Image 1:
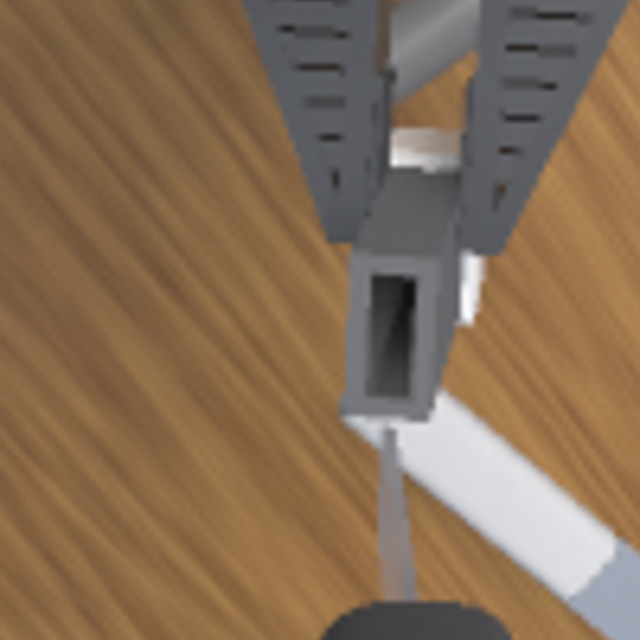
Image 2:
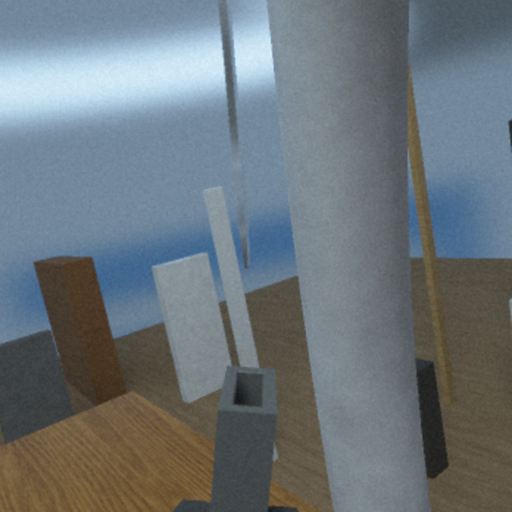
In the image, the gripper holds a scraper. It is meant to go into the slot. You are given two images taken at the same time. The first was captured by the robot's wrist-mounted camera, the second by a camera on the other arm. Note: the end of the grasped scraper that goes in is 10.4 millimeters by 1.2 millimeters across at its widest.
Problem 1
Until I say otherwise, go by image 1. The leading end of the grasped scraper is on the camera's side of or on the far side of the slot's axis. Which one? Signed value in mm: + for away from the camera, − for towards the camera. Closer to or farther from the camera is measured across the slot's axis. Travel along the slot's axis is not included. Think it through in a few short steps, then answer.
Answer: Image 1: tip at (383,456), slot at (390,338)
Image 2: tip at (247,263), slot at (249,387)
Let g be the gap along the axis, d the offset away from image 1's camera, and s the offset to the right in image 1
s ≈ 3.4 mm
In image 1 it looks 11.1 mm out along the axis: 0.36 g + 0.93 d - 0.02 s = 11.1
In image 2 it looks 21.3 mm out along the axis: 0.91 g + 0.39 d + 0.11 s = 21.3
Solving: g = 21.4 mm, d = 3.7 mm
Final answer: +3.7

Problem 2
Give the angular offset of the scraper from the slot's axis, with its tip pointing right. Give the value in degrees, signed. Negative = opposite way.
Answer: -7

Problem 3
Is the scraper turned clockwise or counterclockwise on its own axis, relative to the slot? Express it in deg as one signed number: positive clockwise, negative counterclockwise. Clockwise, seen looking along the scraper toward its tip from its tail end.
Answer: 0

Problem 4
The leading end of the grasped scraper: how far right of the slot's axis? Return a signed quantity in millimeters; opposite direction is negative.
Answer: +3.4

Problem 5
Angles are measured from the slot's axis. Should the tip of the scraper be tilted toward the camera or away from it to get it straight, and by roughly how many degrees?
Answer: Toward the camera, 8°

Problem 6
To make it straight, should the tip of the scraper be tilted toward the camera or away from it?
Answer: The tip should be tilted 8° toward the camera.
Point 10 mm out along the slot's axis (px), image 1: (377,371)
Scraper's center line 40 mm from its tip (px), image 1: (401,614)
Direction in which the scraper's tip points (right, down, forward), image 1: [-0.14, -0.19, 0.97]
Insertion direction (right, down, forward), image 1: [0.03, -0.27, 0.96]
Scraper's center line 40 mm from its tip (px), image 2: (226,20)
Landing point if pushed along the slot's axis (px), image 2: (238,376)
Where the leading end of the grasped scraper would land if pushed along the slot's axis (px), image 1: (409,378)

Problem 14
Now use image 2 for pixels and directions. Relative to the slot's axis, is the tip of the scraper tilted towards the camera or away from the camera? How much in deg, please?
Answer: Away, 5 deg

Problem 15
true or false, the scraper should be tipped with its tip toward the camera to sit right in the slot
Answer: true

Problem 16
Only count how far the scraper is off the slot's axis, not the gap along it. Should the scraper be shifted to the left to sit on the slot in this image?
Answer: No

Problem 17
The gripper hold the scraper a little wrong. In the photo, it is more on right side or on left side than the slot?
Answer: Left side

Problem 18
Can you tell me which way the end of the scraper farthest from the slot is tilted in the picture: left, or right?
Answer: Left

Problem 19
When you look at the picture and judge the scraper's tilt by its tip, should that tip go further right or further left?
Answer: The tip should go further left.
